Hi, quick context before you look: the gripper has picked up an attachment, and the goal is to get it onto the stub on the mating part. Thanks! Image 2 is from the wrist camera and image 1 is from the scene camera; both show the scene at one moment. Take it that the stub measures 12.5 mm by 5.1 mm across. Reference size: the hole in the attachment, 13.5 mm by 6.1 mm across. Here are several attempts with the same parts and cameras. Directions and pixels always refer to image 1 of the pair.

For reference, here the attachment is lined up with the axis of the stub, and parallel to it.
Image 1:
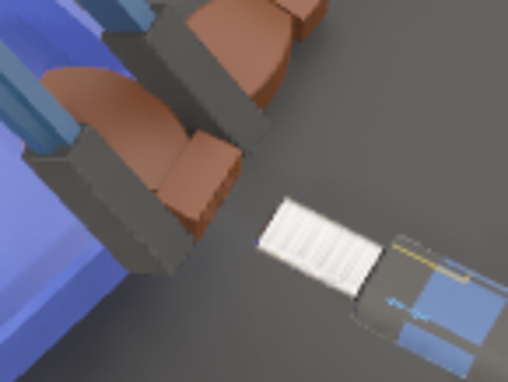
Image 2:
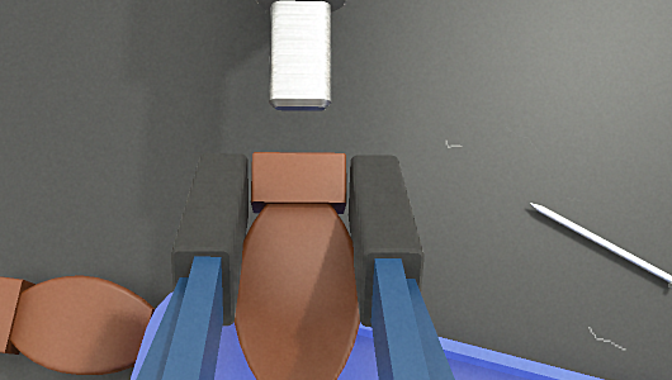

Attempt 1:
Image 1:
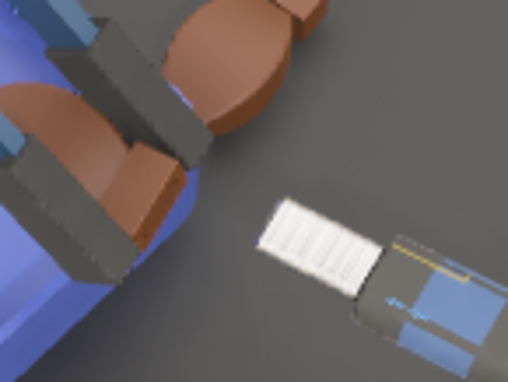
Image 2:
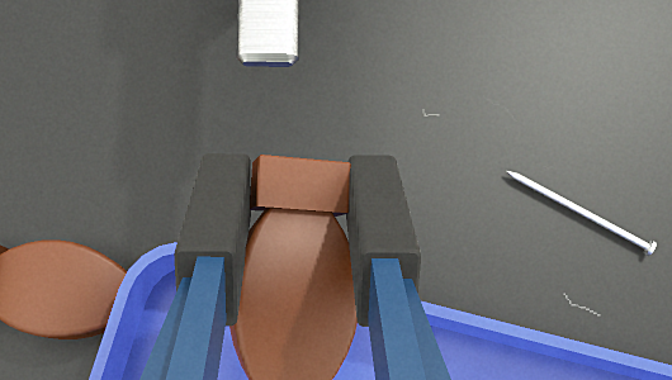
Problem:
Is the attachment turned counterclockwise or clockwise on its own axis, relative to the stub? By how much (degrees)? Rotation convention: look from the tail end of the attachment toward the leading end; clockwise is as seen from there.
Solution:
11° clockwise

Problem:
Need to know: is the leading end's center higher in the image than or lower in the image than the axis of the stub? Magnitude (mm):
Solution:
7.1 mm lower

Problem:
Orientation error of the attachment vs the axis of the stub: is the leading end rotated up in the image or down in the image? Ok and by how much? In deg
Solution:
0°

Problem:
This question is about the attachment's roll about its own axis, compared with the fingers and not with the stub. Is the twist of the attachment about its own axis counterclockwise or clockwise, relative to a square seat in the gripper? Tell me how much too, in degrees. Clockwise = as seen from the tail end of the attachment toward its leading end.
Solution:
11° clockwise

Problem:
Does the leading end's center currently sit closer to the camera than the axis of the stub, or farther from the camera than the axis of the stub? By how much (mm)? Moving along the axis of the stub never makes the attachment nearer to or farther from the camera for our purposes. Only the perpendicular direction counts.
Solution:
1.1 mm closer
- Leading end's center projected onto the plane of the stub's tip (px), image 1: [249, 253]

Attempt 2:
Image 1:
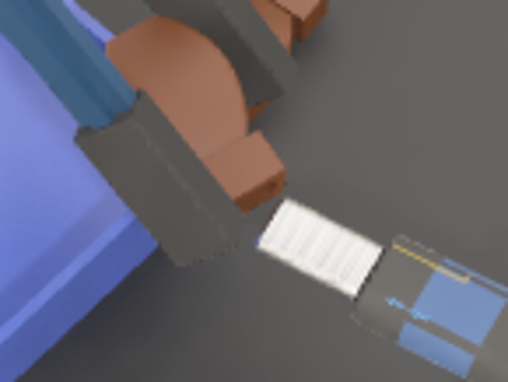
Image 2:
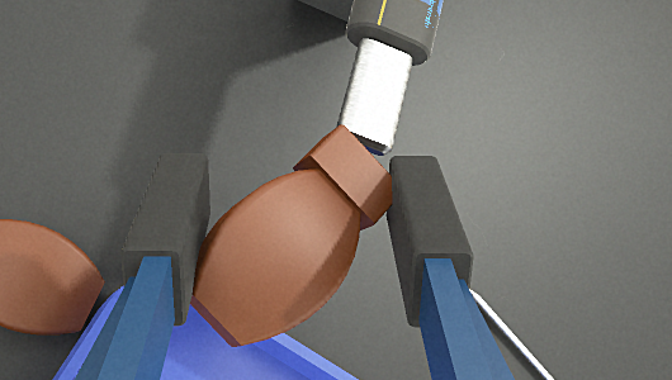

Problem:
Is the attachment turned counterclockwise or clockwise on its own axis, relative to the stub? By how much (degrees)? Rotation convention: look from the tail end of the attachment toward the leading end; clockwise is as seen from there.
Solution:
0°

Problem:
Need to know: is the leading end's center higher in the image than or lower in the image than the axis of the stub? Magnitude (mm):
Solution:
1.6 mm higher

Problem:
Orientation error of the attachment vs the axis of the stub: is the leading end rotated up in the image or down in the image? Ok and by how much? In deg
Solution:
26° down

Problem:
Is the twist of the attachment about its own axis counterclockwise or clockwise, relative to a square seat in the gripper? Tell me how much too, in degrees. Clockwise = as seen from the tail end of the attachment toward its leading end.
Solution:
26° clockwise

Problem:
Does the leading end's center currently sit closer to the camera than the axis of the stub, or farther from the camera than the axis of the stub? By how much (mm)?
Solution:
3.3 mm closer
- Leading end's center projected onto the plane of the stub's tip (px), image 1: [268, 212]

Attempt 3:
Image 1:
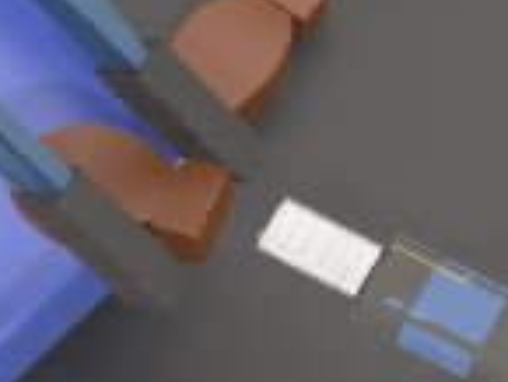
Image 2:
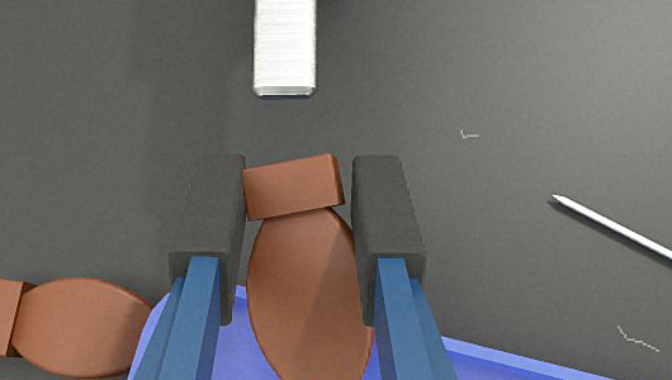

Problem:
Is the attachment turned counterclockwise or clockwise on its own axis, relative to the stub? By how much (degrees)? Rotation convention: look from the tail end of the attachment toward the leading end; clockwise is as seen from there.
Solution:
6° counterclockwise

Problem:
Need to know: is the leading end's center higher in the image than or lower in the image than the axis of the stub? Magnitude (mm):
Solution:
3.4 mm lower

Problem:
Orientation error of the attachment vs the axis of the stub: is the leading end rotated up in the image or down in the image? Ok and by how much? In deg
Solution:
14° up

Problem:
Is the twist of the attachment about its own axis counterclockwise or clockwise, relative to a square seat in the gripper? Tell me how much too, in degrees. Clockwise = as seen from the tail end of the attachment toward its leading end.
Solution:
9° counterclockwise

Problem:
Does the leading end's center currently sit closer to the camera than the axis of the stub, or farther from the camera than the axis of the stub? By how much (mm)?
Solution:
6.8 mm farther
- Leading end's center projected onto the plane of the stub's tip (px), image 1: [265, 240]

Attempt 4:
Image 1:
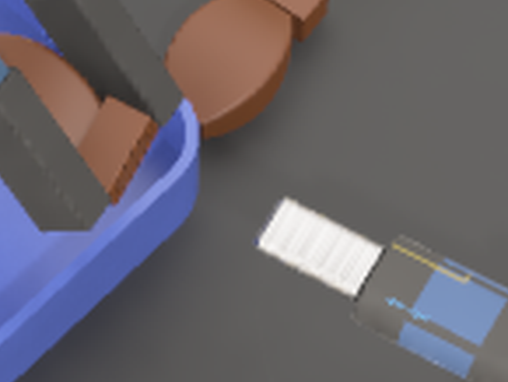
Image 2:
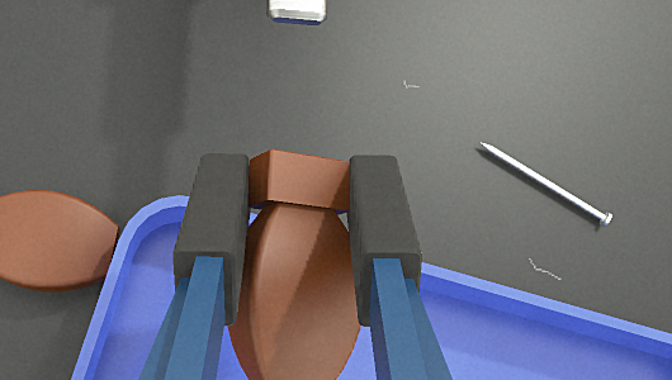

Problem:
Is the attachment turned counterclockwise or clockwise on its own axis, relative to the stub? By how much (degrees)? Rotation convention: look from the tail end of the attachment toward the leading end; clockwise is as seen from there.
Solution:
18° clockwise

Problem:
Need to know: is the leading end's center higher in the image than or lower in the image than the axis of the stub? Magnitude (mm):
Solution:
1.7 mm lower

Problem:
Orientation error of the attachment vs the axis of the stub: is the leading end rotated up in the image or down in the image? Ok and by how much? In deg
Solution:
1° down

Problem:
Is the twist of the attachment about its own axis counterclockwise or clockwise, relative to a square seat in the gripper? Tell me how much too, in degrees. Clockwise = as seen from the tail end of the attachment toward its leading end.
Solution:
27° clockwise

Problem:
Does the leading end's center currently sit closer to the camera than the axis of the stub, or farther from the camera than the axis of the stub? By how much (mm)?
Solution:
0.2 mm farther
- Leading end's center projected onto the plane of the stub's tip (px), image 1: [263, 229]

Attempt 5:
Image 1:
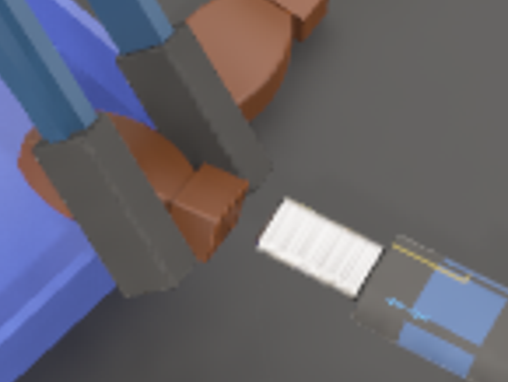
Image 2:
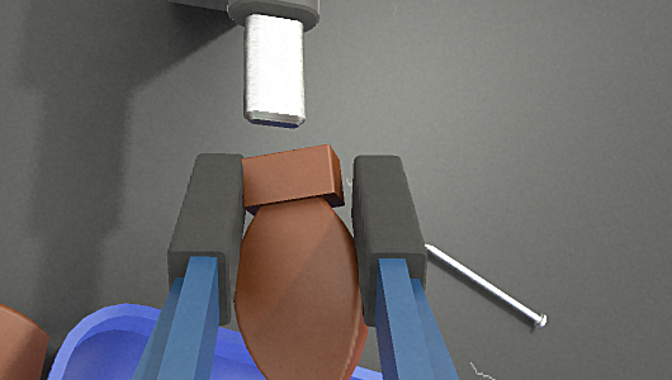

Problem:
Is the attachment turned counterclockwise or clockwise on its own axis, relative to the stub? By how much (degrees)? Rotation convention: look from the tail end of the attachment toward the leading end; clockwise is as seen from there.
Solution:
33° counterclockwise

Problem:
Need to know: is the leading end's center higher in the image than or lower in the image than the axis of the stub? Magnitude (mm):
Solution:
3.6 mm lower

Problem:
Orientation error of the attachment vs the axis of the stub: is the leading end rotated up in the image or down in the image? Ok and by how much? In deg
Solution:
4° up

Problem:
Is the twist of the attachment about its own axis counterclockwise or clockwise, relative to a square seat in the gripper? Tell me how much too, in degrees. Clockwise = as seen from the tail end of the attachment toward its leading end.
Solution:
14° counterclockwise

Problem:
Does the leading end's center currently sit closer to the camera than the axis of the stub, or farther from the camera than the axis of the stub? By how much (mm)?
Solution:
0.6 mm closer
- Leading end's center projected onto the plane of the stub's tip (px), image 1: [258, 237]
